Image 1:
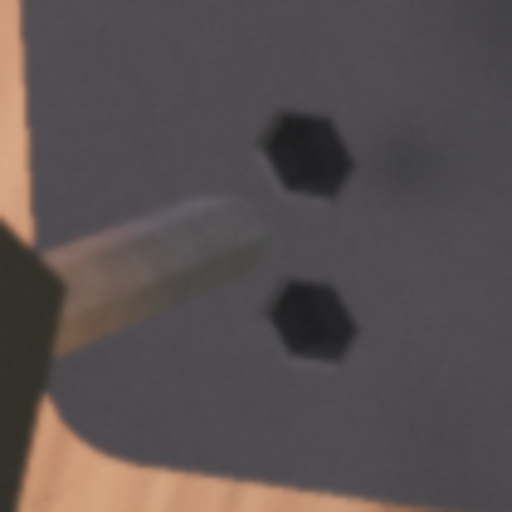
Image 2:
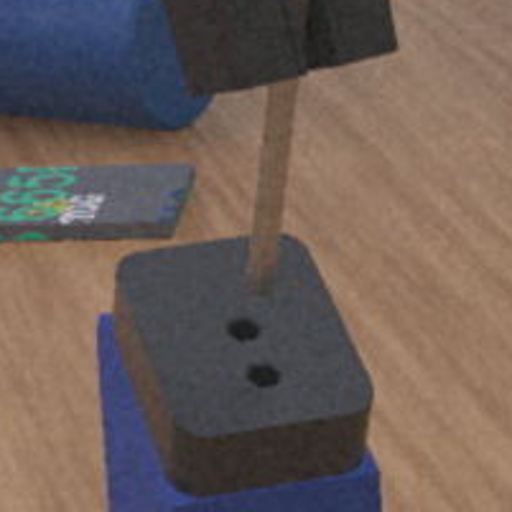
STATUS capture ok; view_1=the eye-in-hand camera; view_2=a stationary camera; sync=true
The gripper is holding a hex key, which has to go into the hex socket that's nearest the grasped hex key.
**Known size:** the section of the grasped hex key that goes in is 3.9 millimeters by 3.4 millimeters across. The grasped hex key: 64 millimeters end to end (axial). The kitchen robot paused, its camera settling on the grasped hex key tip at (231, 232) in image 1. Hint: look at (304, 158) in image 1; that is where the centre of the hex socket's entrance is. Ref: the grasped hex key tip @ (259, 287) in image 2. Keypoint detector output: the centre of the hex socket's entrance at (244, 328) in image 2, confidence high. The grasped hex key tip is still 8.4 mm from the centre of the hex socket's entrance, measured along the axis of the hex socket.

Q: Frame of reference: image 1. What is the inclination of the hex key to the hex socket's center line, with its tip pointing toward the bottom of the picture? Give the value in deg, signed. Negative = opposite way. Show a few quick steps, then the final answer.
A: Tip at (231, 232)
10 mm back along its center line: (114, 279)
If it were straight, that would be at (114, 279)
The difference has a component of 0.0 px toward the top of the picture
At about 25.44 px/mm, that's 0.0 / 25.44 = 0.0 mm
Its back end leans asin(0.0 / 10) = 0° that way
=> 0

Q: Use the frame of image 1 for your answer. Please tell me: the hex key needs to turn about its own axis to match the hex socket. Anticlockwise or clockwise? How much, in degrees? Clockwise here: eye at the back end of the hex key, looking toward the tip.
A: 9° clockwise
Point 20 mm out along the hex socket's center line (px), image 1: (76, 243)
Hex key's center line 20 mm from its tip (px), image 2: (274, 163)
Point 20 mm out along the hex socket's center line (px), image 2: (258, 207)
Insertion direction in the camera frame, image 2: [-0.05, 0.81, 0.59]
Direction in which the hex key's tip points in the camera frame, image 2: [-0.05, 0.81, 0.59]
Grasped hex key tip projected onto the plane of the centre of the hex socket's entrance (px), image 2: (253, 337)
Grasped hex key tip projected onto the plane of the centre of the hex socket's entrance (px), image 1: (319, 197)

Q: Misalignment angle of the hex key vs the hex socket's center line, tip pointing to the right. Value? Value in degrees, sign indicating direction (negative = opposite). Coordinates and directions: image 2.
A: 0
